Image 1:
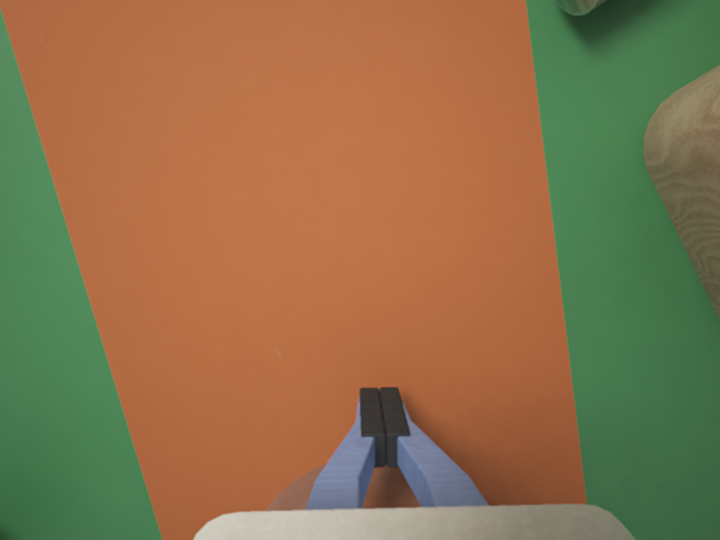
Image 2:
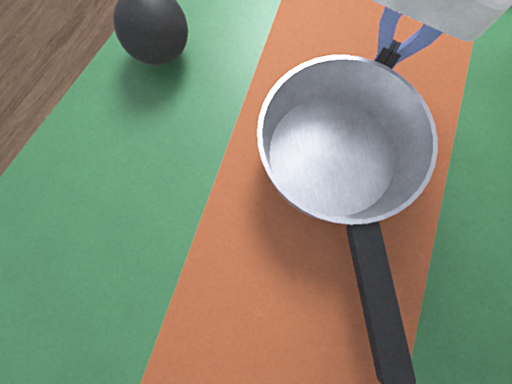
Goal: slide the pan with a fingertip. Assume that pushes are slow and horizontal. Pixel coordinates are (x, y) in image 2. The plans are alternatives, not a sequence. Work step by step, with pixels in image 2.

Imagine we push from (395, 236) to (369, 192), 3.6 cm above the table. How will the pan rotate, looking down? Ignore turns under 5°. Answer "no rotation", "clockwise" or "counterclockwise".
Center of mass: (337, 157)
Looking along the push, its line passes 0.1 cm right of the center of mass.
That leaves almost no lever to turn it.
Answer: no rotation

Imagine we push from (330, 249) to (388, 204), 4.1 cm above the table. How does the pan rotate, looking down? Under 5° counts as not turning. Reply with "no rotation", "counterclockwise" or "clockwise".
Center of mass: (337, 157)
Looking along the push, its line passes 5.6 cm right of the center of mass.
Pushing on the right turns it counterclockwise.
Answer: counterclockwise

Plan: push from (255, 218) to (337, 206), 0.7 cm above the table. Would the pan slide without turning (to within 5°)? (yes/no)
Center of mass: (337, 157)
Looking along the push, its line passes 4.3 cm right of the center of mass.
Pushing on the right turns it counterclockwise.
Answer: no

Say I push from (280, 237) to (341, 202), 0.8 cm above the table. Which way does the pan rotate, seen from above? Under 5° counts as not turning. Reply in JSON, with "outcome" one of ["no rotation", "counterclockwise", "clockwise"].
Center of mass: (337, 157)
Looking along the push, its line passes 3.6 cm right of the center of mass.
Pushing on the right turns it counterclockwise.
Answer: {"outcome": "counterclockwise"}

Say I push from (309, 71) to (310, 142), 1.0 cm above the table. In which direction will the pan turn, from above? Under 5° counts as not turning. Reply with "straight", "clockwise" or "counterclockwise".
Center of mass: (337, 157)
Looking along the push, its line passes 2.3 cm right of the center of mass.
Pushing on the right turns it counterclockwise.
Answer: counterclockwise
